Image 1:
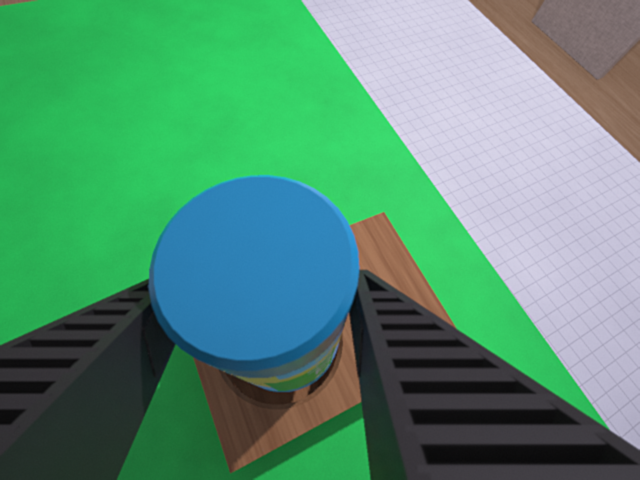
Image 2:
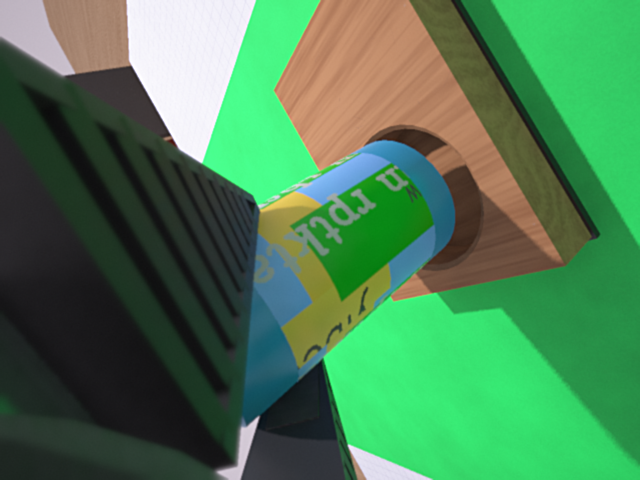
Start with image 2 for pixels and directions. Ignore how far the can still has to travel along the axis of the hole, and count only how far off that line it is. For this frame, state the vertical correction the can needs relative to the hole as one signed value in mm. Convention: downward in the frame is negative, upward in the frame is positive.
-3 mm
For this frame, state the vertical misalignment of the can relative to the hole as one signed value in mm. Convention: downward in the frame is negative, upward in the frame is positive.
+3 mm
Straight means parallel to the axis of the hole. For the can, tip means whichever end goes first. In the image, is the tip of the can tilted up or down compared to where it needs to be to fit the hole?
up
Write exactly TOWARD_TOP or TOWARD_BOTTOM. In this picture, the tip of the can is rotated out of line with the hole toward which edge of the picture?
TOWARD_TOP
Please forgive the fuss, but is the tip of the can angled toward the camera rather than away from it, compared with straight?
Yes
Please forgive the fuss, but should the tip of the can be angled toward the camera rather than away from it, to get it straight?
No
